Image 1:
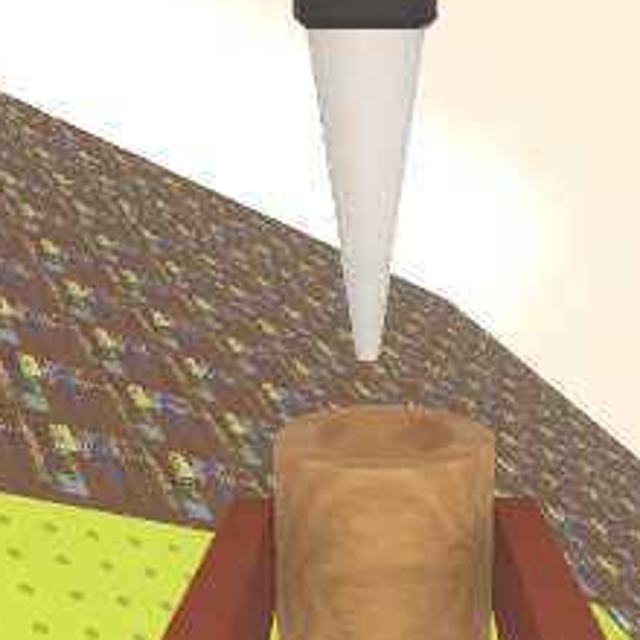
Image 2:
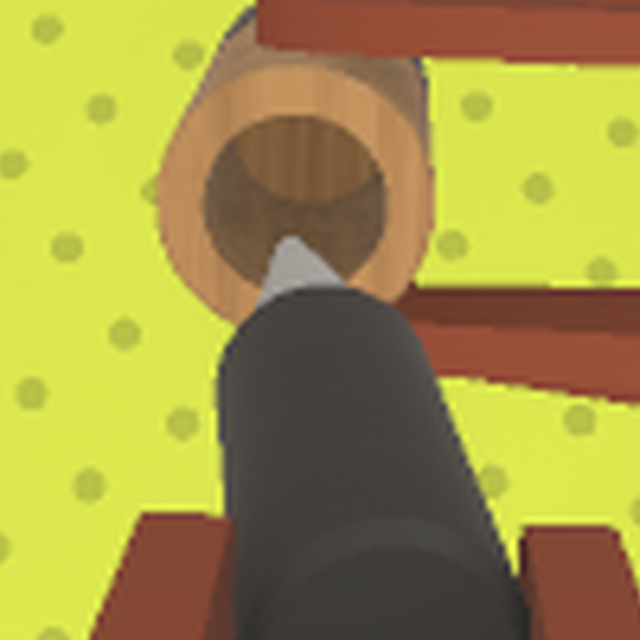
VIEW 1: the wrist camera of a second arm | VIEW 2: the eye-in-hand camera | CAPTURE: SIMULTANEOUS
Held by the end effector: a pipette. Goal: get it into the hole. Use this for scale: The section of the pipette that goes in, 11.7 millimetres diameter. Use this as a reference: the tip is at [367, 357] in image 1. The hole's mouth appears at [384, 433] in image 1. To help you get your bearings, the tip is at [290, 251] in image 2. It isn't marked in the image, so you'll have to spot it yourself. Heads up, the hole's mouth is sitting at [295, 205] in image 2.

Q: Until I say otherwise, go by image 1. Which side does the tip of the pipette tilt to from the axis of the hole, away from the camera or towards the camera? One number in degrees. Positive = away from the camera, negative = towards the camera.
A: 6
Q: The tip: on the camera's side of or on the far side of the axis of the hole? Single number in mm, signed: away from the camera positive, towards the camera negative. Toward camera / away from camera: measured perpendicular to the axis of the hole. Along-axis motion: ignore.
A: 0
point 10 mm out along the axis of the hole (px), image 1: [384, 342]
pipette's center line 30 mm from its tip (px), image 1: [365, 68]
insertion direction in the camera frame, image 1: [0.00, 0.99, 0.15]
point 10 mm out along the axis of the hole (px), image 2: [289, 234]
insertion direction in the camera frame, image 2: [0.03, -0.16, 0.99]
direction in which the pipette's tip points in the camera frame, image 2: [-0.08, -0.16, 0.98]
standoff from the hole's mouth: 8 mm
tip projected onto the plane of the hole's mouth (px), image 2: [295, 225]
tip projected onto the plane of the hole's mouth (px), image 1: [367, 433]
